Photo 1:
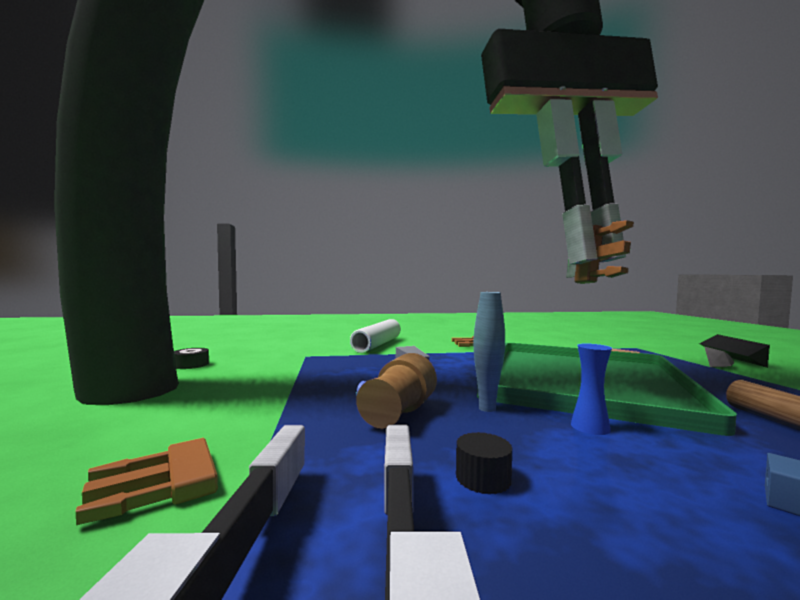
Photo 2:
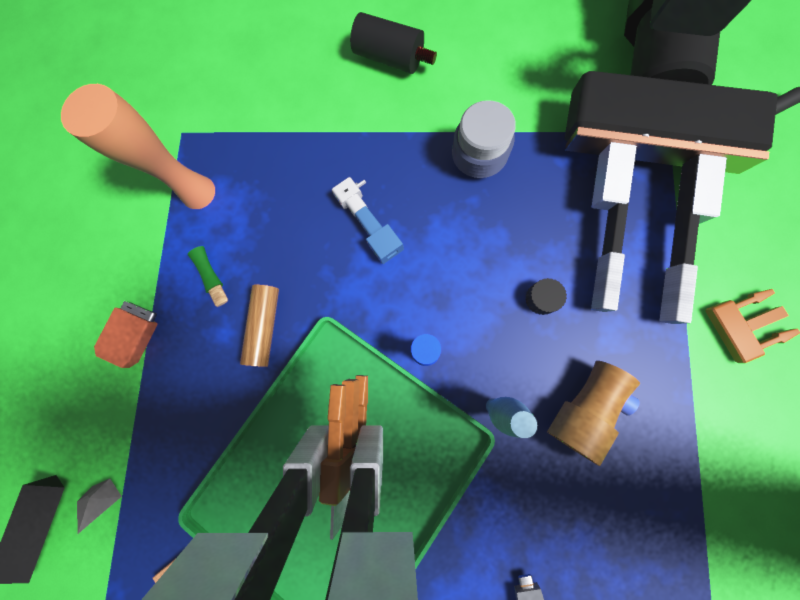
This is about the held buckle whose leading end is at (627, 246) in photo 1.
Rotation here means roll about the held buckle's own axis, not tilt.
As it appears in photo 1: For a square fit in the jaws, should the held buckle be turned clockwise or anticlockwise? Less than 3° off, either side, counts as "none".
Anticlockwise

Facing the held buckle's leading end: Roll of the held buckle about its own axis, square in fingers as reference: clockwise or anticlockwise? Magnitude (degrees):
13° clockwise

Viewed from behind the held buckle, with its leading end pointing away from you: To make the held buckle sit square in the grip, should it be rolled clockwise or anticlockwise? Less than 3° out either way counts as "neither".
Clockwise
